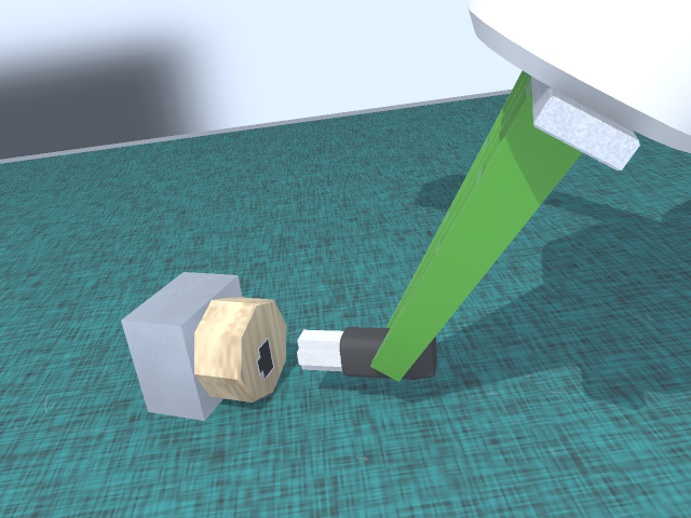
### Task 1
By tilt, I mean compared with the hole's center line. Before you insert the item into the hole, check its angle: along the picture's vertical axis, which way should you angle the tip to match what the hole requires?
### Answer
Up

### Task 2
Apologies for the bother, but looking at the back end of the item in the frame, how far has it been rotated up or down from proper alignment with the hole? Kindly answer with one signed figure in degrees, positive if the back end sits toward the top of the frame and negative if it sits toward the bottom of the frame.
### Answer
+3°

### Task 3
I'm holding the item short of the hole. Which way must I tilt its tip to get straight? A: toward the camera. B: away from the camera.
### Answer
B

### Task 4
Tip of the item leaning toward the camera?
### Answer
Yes

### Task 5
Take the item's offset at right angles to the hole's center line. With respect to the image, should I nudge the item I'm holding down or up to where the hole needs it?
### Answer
down

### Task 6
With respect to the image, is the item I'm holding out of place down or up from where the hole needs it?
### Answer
up

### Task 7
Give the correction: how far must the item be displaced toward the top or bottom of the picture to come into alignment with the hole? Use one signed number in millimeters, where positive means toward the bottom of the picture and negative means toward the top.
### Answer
+4.3 mm
